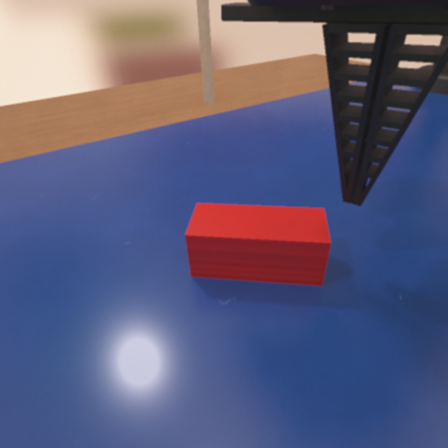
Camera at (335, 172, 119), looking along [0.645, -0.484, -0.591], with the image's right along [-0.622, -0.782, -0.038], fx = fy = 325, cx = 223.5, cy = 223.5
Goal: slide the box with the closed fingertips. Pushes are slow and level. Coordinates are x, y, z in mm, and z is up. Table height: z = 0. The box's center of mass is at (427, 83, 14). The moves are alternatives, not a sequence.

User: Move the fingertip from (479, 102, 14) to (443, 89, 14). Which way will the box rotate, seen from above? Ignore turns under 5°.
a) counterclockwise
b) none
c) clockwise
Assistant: b

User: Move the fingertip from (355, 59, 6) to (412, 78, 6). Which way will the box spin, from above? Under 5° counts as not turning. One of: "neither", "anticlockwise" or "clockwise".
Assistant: neither

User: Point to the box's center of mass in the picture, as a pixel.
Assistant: (256, 242)

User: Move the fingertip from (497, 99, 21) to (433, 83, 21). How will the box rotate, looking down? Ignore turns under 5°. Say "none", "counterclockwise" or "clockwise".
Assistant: counterclockwise

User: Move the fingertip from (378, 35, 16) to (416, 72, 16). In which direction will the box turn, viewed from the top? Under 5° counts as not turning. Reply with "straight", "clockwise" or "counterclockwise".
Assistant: straight
